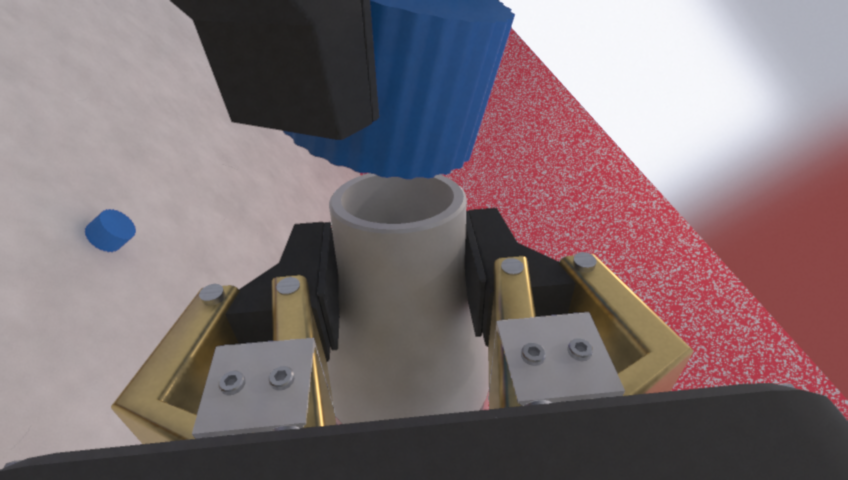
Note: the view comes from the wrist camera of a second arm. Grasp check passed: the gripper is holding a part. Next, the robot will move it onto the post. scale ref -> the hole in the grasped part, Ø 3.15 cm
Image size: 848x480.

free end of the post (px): [397, 195]
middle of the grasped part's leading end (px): [378, 127]
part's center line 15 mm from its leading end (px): [393, 42]
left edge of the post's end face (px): [331, 199]
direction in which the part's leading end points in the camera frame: [-0.22, 0.77, 0.59]
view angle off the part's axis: 66°
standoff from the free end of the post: 0.0202 m
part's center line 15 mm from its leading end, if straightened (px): [372, 38]
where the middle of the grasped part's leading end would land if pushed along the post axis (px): [385, 224]
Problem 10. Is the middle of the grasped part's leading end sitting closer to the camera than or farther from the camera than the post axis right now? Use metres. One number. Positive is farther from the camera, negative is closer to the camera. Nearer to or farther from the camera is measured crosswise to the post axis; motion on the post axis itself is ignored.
-0.0127
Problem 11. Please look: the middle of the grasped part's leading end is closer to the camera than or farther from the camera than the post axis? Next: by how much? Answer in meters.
0.0127 m closer
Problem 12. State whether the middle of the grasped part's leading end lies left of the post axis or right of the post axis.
left
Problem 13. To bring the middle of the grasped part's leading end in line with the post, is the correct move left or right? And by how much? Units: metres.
0.0030 m right
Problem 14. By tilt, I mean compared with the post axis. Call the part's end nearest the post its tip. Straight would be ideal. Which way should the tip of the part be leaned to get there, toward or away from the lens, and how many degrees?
Toward the lens, 6°
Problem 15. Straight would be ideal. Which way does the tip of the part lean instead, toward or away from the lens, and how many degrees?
Away from the lens, 6°
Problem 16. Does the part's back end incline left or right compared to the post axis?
right
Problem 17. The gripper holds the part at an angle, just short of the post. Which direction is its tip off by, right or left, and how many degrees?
Left, 13 degrees
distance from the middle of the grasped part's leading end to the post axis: 0.0131 m
